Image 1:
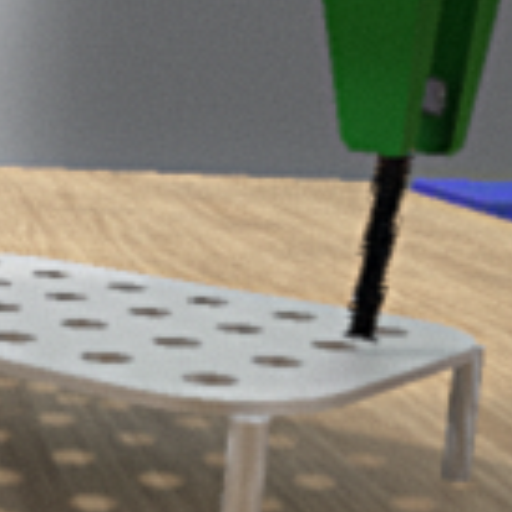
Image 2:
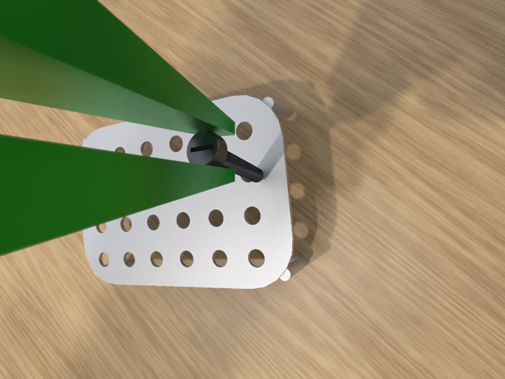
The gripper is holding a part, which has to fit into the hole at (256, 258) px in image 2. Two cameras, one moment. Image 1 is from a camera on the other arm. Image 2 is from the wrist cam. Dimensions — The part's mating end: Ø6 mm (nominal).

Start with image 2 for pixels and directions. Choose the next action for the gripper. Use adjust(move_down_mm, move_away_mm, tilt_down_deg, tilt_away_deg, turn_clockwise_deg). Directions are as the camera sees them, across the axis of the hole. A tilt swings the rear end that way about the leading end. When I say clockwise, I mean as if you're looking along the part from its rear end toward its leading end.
adjust(31.5, 9.3, 10, 3, 0)
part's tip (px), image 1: (360, 339)
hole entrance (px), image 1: (210, 379)
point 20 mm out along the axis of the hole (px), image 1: (221, 227)
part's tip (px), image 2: (257, 175)
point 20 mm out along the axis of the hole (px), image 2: (231, 270)
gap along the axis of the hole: 1.9 mm
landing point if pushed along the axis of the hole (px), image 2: (259, 175)
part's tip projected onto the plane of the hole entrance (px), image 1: (358, 351)
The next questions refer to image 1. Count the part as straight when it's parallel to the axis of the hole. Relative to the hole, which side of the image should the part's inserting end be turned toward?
Right
